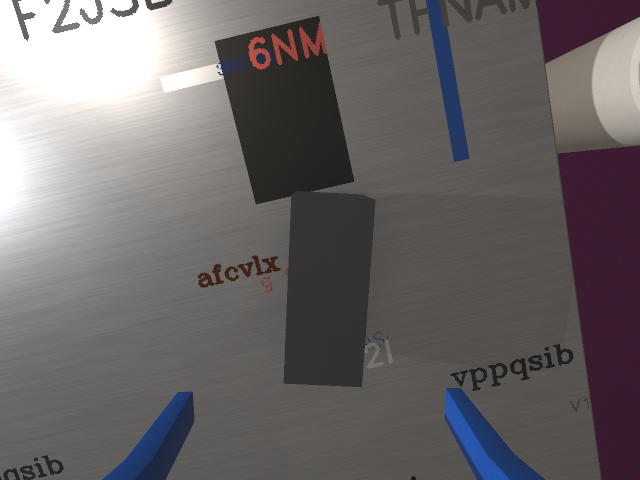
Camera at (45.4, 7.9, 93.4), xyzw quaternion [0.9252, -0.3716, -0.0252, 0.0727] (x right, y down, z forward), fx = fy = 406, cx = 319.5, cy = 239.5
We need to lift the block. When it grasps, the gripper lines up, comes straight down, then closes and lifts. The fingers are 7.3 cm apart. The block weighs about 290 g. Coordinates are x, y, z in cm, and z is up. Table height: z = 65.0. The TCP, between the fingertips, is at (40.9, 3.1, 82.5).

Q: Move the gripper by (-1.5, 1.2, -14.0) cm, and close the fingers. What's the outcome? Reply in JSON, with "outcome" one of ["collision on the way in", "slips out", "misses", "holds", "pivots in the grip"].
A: {"outcome": "collision on the way in"}
